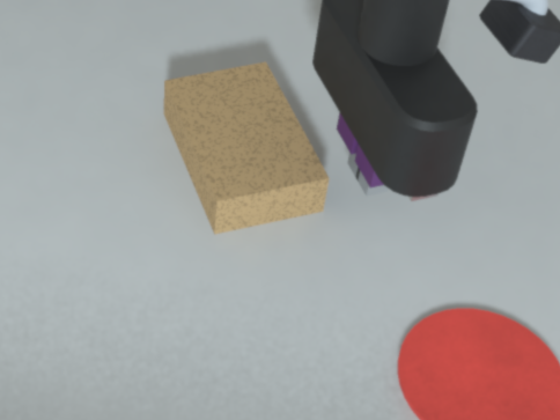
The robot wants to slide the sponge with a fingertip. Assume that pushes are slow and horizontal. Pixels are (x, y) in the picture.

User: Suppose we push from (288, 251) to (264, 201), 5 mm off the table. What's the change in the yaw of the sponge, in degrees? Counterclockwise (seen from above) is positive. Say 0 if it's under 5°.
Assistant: 0
